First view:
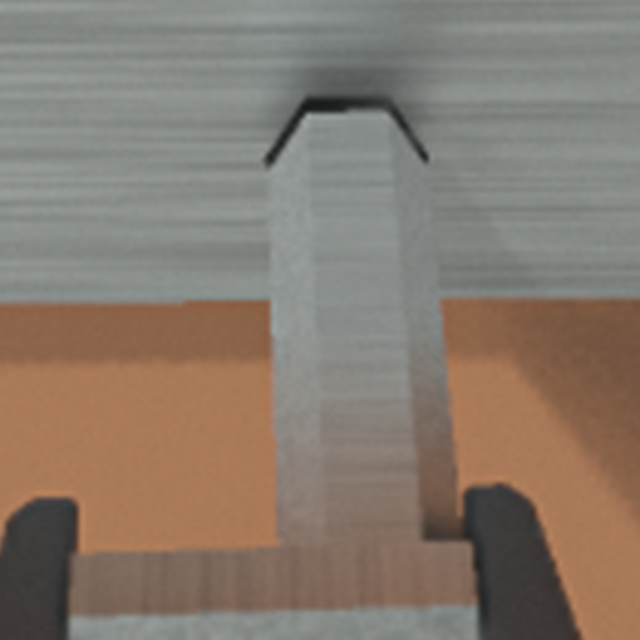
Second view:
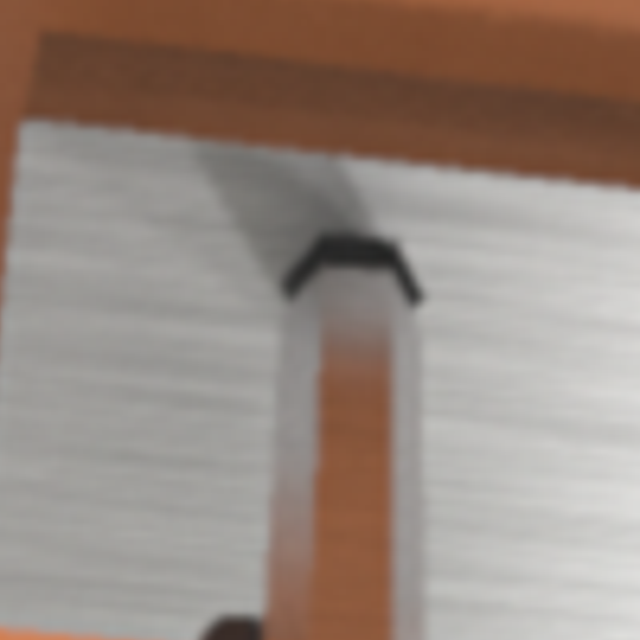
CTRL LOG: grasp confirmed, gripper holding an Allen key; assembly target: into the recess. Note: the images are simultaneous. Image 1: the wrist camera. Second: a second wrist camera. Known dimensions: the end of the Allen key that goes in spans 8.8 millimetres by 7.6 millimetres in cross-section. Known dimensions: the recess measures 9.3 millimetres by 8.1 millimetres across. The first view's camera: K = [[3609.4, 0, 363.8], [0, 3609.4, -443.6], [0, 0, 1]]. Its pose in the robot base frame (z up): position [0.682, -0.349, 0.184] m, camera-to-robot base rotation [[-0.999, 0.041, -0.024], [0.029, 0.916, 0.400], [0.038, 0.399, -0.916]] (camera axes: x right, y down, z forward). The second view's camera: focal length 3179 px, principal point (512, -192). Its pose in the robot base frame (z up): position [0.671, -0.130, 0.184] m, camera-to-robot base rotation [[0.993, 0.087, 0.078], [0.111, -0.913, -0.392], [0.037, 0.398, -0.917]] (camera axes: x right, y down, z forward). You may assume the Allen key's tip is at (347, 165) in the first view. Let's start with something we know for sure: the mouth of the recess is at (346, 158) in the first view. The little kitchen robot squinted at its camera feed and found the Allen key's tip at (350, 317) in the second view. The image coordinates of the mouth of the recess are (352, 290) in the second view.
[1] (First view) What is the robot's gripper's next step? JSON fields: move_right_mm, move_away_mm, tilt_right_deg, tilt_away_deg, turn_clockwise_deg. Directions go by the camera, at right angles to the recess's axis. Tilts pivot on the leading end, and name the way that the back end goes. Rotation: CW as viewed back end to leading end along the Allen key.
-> {"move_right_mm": 0.0, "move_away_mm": 0.8, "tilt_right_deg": 0, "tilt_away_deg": 0, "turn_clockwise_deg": 1}
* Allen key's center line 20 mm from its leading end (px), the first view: (361, 385)
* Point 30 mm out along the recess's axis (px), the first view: (367, 501)
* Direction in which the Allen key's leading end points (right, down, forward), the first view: [-0.04, -0.40, 0.92]
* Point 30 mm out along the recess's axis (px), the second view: (347, 587)
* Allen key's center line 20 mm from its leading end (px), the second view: (347, 510)
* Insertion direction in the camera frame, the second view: [-0.04, -0.40, 0.92]
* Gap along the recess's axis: 1.9 mm
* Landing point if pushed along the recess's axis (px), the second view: (350, 301)
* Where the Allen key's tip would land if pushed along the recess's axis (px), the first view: (346, 146)
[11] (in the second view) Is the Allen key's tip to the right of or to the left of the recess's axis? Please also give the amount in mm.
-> Left, 0.1 mm
